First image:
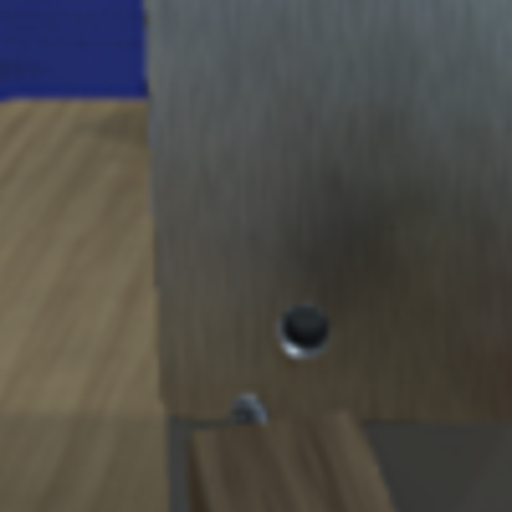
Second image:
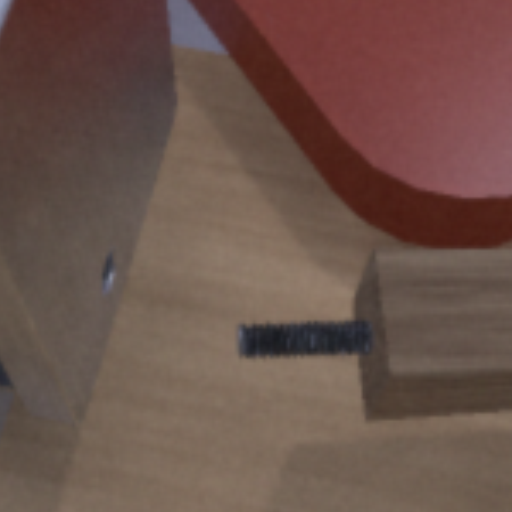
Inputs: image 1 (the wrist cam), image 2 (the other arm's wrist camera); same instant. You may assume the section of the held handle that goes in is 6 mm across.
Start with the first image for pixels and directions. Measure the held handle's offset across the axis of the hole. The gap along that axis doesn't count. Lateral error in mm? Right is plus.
-5.8 mm
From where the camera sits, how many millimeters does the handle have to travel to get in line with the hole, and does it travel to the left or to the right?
5.8 mm, to the right
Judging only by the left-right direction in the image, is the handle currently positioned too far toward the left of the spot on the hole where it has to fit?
Yes
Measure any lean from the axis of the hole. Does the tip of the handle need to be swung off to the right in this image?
Yes.
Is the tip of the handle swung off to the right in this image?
No.
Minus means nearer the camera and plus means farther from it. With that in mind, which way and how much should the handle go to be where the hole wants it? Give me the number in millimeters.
-3.6 mm
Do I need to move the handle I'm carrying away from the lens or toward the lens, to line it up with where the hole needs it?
I need to move it toward the lens.
